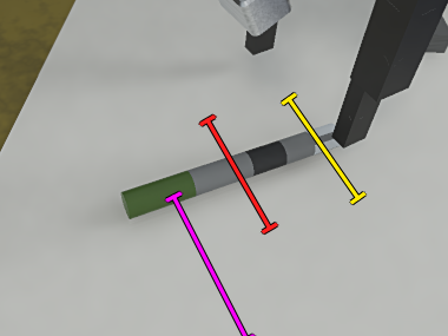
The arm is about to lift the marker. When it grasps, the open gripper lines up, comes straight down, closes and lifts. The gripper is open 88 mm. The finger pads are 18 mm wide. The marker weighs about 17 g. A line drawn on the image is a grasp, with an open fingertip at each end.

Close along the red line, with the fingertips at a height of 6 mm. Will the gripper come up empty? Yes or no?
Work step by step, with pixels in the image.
Open fingertips: (207, 120) and (269, 228)
Way in: clear.
The fingers overlap it by 10 mm from their tips.
Width at the pads: 16 mm
Once gripped, the pads press on it about 5° from head-on.
Weight: about 17 g
Center of mass: (235, 168), 0 mm horizontally from the middle of where it's gripped
The pads can hold that.
Answer: No
